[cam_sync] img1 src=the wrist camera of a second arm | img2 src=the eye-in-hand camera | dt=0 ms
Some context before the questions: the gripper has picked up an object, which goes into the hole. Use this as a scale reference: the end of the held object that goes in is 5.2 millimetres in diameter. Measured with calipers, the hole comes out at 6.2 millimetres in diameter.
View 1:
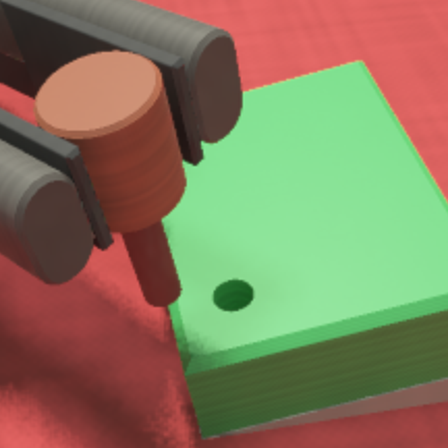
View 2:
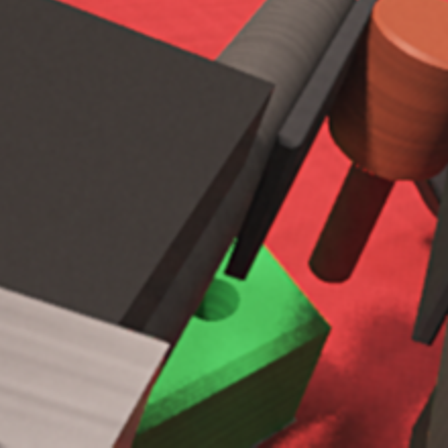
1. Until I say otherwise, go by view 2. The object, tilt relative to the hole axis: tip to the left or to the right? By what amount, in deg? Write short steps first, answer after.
Tip at (330, 265)
30 mm back along its center line: (430, 49)
If it were straight, that would be at (421, 47)
The difference has a component of 9.2 px to the right
At about 10.09 px/mm, that's 9.2 / 10.09 = 0.9 mm
Its rear end leans asin(0.9 / 30) = 2° that way, so its tip points to the left
So: 2° left

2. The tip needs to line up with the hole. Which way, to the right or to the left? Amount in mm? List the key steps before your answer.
Tip at (330, 265), hole at (211, 299)
Gap along the axis ≈ 11.3 mm
Pushed straight in, it lands at (302, 335)
Its miss has a component of 97.7 px to the right
Scale that way ≈ 8.78 px/mm
Offset = 97.7 / 8.78 = 11.1 mm
So: 11.1 mm left

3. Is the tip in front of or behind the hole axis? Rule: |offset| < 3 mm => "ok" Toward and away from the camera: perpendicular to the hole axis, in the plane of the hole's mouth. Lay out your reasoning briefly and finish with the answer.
View 2: tip at (330, 265), hole at (211, 299)
View 1: tip at (162, 291), hole at (233, 295)
Let g be the gap along the axis, d the offset away from view 2's camera, and s the offset to the right in view 2
s ≈ 11.1 mm
In view 2 it looks 5.7 mm out along the axis: 0.67 g + 0.74 d - 0.06 s = 5.7
In view 1 it looks 2.3 mm out along the axis: 0.65 g - 0.54 d - 0.53 s = 2.3
Solving: g = 11.3 mm, d = -1.6 mm
So: ok
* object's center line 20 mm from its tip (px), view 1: (126, 181)
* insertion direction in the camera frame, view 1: [0.20, 0.61, 0.76]
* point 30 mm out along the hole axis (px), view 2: (283, 93)
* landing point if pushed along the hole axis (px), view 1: (178, 342)

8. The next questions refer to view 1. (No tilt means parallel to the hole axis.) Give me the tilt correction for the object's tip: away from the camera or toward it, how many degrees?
Toward the camera, 2°
